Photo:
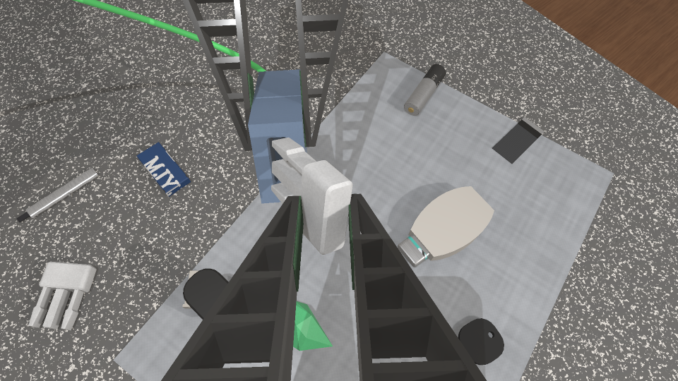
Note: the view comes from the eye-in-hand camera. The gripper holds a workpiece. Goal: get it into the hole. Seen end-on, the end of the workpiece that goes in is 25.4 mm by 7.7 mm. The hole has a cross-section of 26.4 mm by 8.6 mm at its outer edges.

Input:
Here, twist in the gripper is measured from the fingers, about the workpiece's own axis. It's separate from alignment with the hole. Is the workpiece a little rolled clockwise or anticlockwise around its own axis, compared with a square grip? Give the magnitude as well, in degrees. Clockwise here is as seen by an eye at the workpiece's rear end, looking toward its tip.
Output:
9 degrees clockwise
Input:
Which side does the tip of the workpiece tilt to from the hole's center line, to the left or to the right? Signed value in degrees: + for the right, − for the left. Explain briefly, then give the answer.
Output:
Tip at [280, 164]
30 mm back along its center line: [320, 203]
If it were straight, that would be at [277, 210]
The difference has a component of 42.5 px to the right
At about 2.88 px/mm, that's 42.5 / 2.88 = 14.8 mm
Its rear end leans asin(14.8 / 30) = 30° that way, so its tip points to the left
Final answer: -30
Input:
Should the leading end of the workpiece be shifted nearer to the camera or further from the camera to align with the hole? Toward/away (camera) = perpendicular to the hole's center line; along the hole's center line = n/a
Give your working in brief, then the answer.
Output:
Tip at [280, 164], hole at [280, 165]
Gap along the axis ≈ 7.2 mm
Pushed straight in, it lands at [280, 155]
Its miss has a component of 9.8 px nearer to the camera
Scale that way ≈ 2.05 px/mm
Offset = 9.8 / 2.05 = 4.8 mm
Final answer: further
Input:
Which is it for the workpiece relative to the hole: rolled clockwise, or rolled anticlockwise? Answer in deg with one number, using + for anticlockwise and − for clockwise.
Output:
-8
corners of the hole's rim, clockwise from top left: [266, 138], [287, 136], [293, 189], [273, 191]
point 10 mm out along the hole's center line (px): [279, 178]
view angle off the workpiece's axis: 41 degrees
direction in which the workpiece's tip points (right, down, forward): [-0.56, -0.51, 0.65]
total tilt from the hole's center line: 30 degrees
